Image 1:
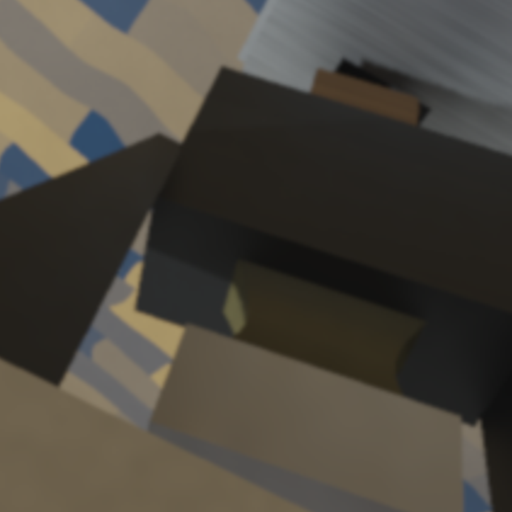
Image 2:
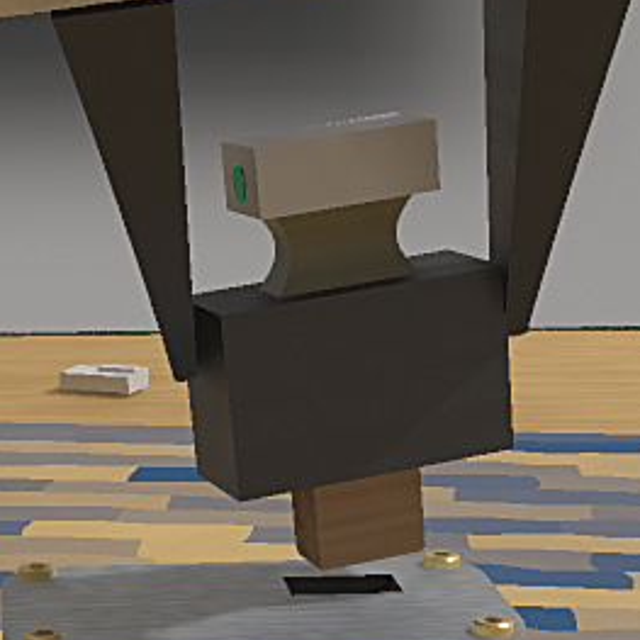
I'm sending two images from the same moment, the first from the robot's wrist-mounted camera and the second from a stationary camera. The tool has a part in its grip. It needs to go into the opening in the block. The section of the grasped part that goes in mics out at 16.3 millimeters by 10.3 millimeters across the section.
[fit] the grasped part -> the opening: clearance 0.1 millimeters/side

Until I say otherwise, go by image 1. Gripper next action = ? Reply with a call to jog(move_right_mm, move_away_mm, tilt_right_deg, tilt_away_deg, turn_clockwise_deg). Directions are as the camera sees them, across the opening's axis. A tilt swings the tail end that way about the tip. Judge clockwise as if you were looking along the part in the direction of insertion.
jog(1.8, 2.4, -6, 0, 12)
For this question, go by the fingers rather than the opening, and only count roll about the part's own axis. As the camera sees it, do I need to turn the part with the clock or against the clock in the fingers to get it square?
with
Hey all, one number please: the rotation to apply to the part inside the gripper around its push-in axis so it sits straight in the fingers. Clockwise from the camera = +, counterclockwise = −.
12.1°
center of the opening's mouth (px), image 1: [371, 105]
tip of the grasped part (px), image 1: [359, 106]
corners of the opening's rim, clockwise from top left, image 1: [343, 56], [432, 109], [399, 151], [315, 101]
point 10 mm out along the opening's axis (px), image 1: [359, 139]
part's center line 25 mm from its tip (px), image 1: [338, 220]
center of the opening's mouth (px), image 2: [342, 584]
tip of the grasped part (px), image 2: [360, 553]
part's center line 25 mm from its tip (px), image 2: [347, 384]
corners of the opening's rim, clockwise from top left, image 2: [282, 577], [391, 574], [404, 592], [291, 595]
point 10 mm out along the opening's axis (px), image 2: [344, 518]
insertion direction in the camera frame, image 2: [0.01, 0.93, 0.38]
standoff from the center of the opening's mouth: 5.2 mm
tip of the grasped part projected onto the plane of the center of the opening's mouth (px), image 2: [359, 587]
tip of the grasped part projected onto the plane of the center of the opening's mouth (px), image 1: [365, 89]
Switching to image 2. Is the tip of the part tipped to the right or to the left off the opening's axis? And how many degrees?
6.1 deg right
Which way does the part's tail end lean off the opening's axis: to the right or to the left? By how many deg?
6.1 deg left
